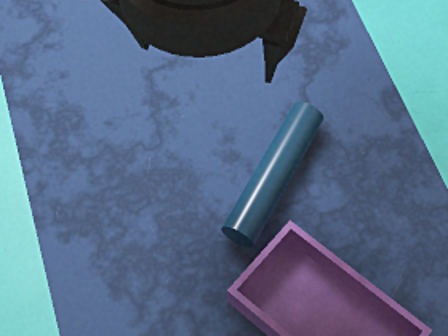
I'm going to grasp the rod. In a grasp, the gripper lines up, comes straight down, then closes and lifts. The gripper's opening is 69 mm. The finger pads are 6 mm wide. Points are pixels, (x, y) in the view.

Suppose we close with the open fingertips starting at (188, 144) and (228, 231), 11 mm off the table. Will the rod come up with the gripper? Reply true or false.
false
